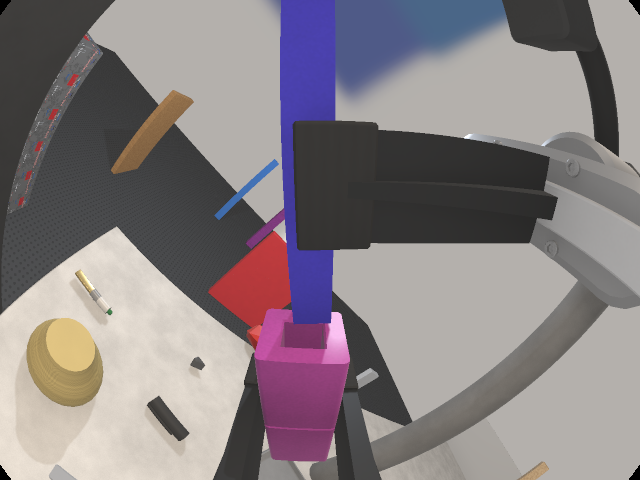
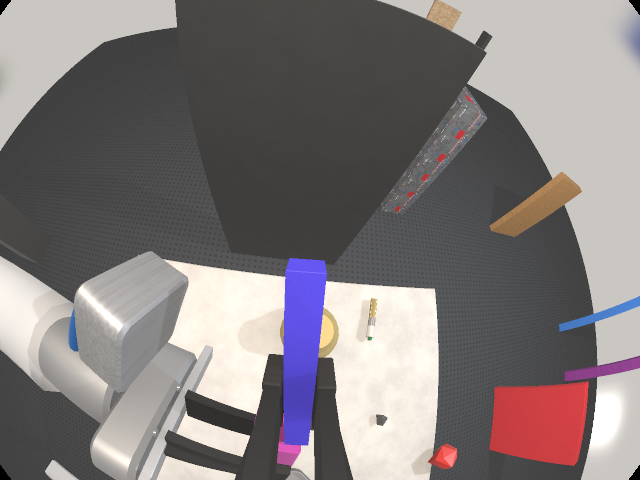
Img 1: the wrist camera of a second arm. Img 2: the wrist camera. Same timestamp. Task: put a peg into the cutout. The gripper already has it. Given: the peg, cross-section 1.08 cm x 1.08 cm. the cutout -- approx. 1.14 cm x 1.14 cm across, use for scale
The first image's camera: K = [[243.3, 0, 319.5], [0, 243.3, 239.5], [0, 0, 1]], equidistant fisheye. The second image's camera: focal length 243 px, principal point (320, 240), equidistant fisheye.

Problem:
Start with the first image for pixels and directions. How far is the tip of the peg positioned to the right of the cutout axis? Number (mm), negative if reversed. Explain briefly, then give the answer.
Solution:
Tip at (311, 311), cutout at (303, 333)
Gap along the axis ≈ 1.4 mm
Pushed straight in, it lands at (311, 315)
Its miss has a component of 7.5 px to the right
Scale that way ≈ 3.46 px/mm
Offset = 7.5 / 3.46 = 2.2 mm
=> 2.2
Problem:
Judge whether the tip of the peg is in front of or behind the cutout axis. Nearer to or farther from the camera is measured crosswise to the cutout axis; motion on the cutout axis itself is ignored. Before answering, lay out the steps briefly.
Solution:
The first image: tip at (311, 311), cutout at (303, 333)
The second image: tip at (296, 436), cutout at (277, 430)
Let g be the gap along the axis, d the offset away from the first image's camera, and s the offset to the right in the first image
s ≈ 2.2 mm
In the first image it looks 6.7 mm out along the axis: 0.78 g + 0.62 d - 0.01 s = 6.7
In the second image it looks 9.3 mm across the axis (right is positive): 0.99 d + 0.12 s = 9.3
Solving: g = 1.4 mm, d = 9.1 mm
=> behind
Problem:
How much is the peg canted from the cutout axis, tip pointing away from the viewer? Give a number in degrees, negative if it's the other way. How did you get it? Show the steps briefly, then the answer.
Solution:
If it were straight, the peg would be seen about 57° from end-on
It's seen about 47° from end-on
Its back end leans 57 - 47 = 10° toward the viewer, so its tip points away from the viewer
=> 10
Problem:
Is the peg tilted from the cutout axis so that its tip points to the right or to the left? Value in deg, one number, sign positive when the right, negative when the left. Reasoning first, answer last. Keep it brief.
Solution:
Tip at (311, 311)
50 mm back along its center line: (308, 133)
If it were straight, that would be at (323, 136)
The difference has a component of 15.2 px to the left
At about 4.26 px/mm, that's 15.2 / 4.26 = 3.6 mm
Its back end leans asin(3.6 / 50) = 4° that way, so its tip points to the right
=> 4
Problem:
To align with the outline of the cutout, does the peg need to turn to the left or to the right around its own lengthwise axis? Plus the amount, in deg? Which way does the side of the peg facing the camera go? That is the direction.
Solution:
left, 1°
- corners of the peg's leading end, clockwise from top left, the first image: (294, 300), (328, 299), (331, 323), (293, 324)
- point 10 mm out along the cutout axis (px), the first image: (304, 302)
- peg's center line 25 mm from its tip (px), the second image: (298, 407)
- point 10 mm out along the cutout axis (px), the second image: (280, 421)
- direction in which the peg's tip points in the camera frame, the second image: [-0.08, 0.97, 0.23]
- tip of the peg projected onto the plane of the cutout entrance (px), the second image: (296, 437)
